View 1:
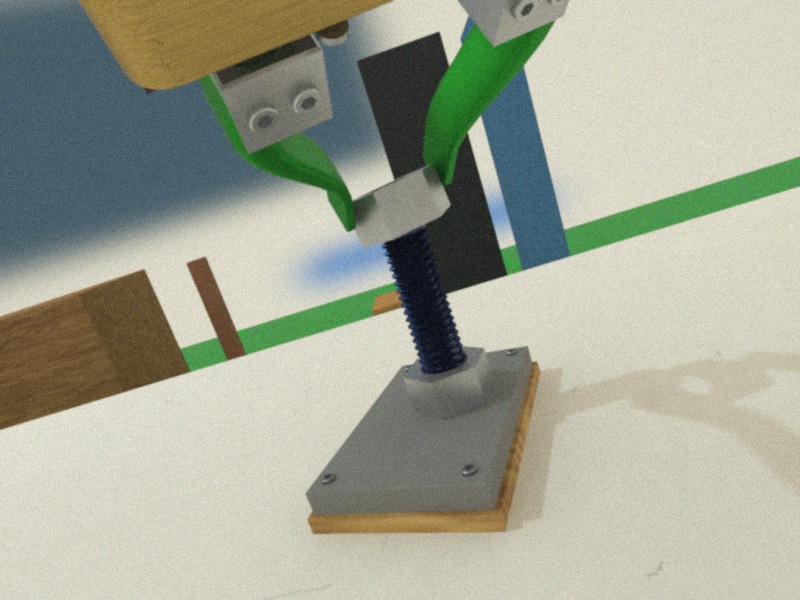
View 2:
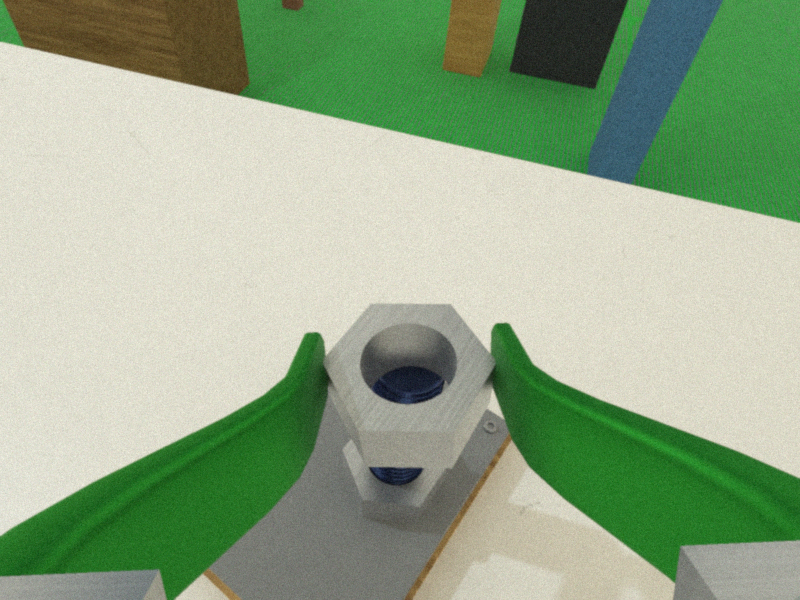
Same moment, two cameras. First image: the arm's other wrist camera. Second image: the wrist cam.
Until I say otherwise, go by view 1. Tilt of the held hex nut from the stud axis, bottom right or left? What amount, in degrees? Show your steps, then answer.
Bottom at [407, 226]
10 mm back along its center line: [393, 195]
If it were straight, that would be at [397, 194]
The difference has a component of 3.8 px left
At about 3.4 px/mm, that's 3.8 / 3.4 = 1.1 mm
Its back end leans asin(1.1 / 10) = 6° that way, so its bottom points right
Answer: right, 6°

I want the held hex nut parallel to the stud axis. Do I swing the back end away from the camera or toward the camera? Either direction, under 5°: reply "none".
none

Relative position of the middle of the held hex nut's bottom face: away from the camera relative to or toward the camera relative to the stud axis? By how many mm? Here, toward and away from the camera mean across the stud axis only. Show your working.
View 1: bottom at [407, 226], stud at [401, 230]
View 2: bottom at [410, 402], stud at [411, 359]
Let g be the gap along the axis, d the offset away from view 1's camera, and s the offset to the right in view 1
s ≈ 2.1 mm
In view 1 it looks 0.6 mm out along the axis: 0.99 g + 0.1 d = 0.6
In view 2 it looks -8.0 mm out along the axis: 0.57 g + 0.82 d - 0.08 s = -8.0
Solving: g = 1.7 mm, d = -10.7 mm
Answer: toward, 10.7 mm
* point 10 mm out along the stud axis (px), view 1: [391, 200]
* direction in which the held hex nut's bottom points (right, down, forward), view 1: [0.41, 0.88, 0.24]
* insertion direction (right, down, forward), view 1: [0.31, 0.92, 0.23]
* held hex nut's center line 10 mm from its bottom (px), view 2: [409, 373]
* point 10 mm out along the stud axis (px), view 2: [415, 329]
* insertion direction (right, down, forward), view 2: [-0.07, 0.65, 0.76]
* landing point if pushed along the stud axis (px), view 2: [409, 407]
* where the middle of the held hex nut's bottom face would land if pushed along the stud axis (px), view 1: [409, 232]
